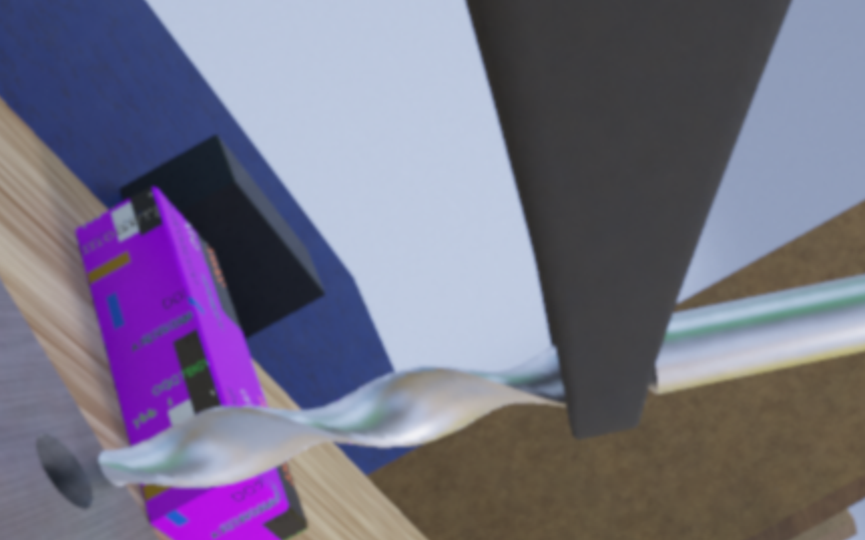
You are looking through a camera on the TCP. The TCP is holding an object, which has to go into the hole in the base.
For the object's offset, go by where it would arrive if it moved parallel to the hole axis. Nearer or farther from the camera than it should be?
farther
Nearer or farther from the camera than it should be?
farther
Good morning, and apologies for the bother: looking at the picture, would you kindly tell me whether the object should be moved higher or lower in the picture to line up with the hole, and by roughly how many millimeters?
Higher, by 1.8 mm
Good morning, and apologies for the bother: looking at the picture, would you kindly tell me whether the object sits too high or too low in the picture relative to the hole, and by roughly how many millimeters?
Too low, by 1.8 mm
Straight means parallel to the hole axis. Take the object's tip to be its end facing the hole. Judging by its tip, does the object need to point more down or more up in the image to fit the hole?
down
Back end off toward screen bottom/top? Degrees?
Toward screen bottom, 18°
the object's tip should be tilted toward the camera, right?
no
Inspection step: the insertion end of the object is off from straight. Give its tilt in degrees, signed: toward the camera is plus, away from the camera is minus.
2°
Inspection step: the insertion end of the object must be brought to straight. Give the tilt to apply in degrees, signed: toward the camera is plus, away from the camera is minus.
-2°
